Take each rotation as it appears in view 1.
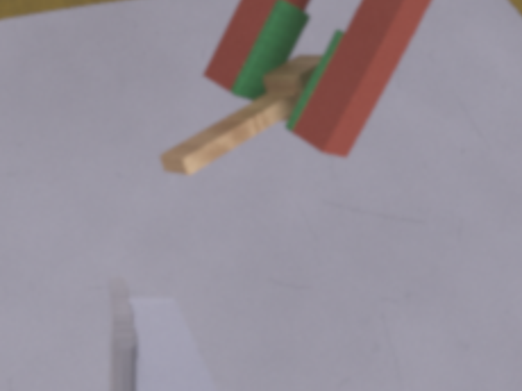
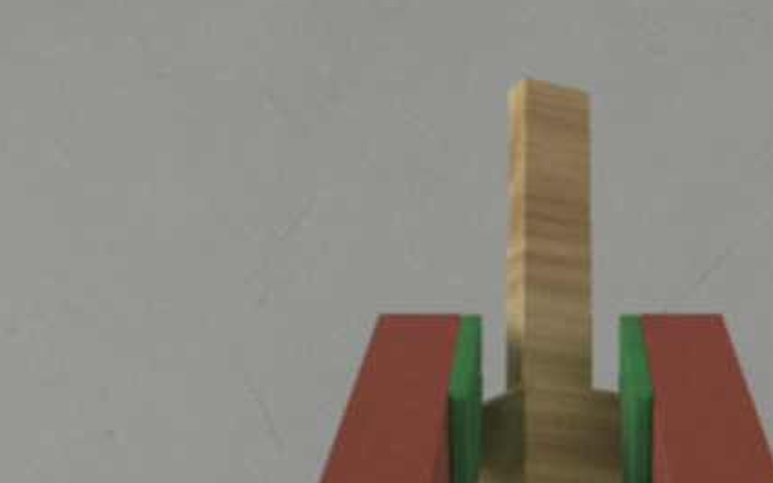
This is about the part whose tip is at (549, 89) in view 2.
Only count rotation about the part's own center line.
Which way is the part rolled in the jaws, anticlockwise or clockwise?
anticlockwise

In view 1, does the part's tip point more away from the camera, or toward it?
toward

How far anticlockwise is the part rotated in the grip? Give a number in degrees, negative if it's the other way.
29
